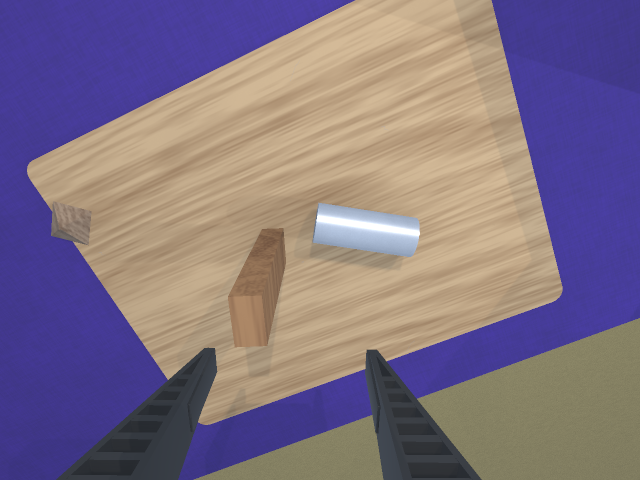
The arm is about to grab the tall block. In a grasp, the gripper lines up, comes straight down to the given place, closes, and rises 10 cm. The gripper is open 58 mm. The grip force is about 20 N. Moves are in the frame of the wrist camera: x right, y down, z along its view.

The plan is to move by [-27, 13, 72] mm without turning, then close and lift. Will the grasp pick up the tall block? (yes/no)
no

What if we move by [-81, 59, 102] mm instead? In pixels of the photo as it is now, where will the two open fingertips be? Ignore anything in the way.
[137, 398] and [225, 398]

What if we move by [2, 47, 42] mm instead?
[244, 425] and [360, 426]
